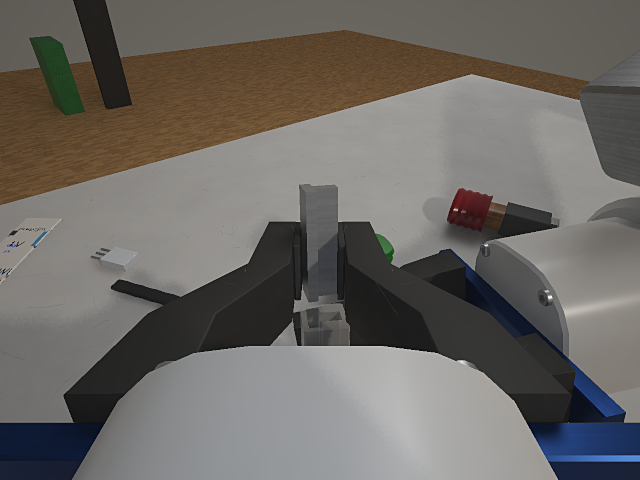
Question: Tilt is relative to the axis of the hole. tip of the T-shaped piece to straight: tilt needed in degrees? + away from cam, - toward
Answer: +3°
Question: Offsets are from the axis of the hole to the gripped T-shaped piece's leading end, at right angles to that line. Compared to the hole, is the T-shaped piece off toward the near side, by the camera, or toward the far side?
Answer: Toward the near side, 4 mm.
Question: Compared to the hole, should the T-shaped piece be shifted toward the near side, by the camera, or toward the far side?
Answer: Toward the far side, 4 mm.
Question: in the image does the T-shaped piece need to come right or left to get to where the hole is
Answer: right
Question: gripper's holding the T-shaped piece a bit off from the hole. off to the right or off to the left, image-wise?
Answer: to the left
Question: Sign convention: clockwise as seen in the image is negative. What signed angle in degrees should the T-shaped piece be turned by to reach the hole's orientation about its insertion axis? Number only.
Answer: -6
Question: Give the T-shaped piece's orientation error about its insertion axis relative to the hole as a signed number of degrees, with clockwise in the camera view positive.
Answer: -6°
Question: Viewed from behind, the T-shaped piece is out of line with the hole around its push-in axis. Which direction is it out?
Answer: Counterclockwise
